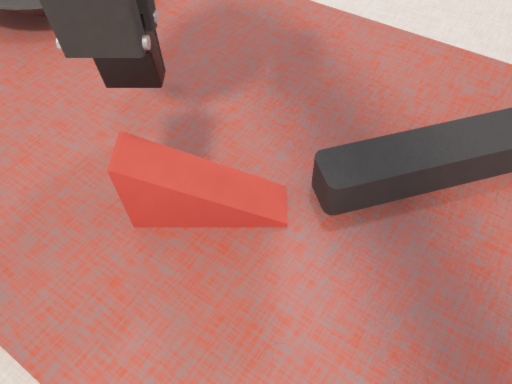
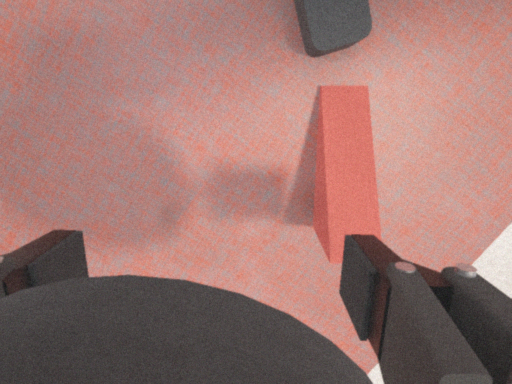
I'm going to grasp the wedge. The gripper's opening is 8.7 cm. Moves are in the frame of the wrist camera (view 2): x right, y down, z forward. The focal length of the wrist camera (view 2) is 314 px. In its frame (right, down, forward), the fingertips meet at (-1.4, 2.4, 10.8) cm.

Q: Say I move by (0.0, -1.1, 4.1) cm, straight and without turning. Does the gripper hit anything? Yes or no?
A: Yes

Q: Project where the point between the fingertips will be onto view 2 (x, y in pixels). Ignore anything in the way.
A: (226, 218)

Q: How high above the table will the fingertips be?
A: 3.1 cm

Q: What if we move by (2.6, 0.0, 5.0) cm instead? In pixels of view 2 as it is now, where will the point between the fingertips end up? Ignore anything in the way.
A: (280, 239)

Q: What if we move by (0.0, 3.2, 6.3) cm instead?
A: (229, 294)

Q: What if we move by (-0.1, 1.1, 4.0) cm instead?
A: (223, 266)

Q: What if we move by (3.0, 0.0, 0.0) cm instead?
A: (302, 262)
